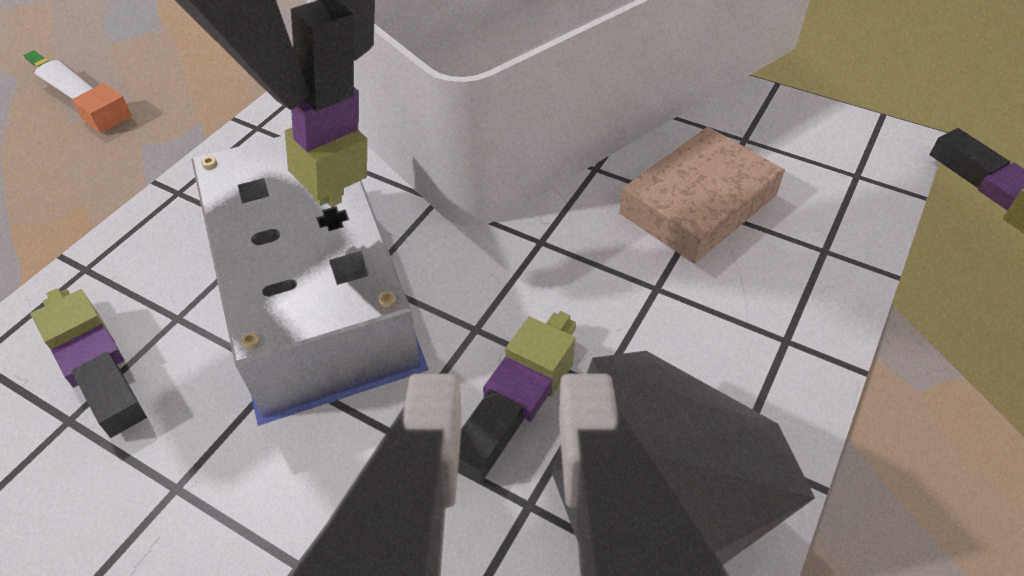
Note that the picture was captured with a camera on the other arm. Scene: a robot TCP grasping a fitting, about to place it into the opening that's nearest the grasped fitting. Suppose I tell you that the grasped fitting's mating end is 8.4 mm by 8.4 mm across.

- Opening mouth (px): (332, 218)
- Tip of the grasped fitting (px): (328, 197)
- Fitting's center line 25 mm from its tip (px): (326, 130)
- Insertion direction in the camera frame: [-0.01, 0.58, 0.81]
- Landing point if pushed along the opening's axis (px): (337, 231)
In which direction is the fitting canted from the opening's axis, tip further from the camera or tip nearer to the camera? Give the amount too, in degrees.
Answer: 1 deg nearer
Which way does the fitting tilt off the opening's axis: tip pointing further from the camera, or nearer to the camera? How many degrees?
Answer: 1 deg nearer
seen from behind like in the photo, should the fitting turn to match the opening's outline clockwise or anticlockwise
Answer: clockwise
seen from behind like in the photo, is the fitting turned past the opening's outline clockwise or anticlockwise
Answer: anticlockwise
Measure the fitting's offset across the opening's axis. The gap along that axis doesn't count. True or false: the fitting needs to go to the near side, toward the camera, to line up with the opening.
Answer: False
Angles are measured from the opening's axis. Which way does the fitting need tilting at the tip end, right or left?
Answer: Right
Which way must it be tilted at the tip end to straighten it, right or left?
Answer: right
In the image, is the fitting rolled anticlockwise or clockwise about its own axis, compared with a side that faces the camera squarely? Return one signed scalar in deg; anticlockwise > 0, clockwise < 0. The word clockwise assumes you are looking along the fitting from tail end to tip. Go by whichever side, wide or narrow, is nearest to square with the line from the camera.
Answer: 34
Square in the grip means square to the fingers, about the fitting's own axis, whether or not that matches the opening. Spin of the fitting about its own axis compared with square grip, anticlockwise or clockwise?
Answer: Clockwise
